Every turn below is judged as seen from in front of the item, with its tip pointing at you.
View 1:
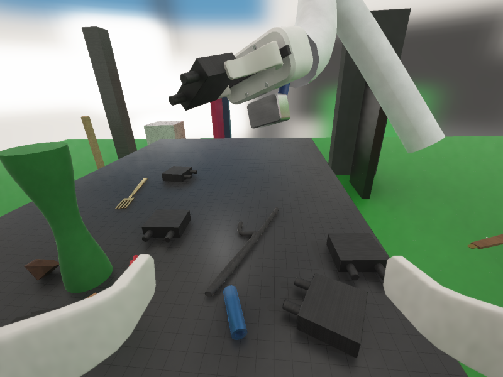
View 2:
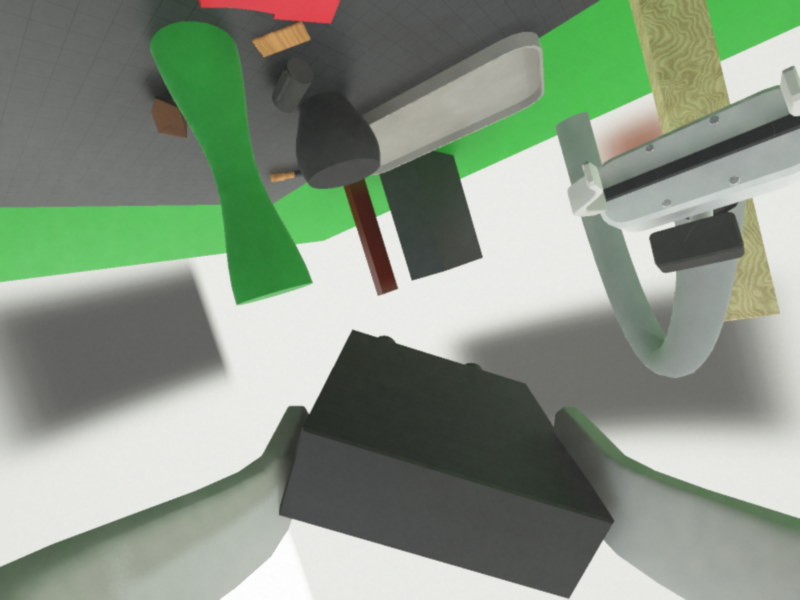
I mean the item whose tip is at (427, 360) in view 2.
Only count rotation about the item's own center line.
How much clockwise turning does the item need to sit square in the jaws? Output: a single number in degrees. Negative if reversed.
16.5
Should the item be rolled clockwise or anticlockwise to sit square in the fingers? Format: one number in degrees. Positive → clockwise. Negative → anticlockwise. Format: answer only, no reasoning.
16.5
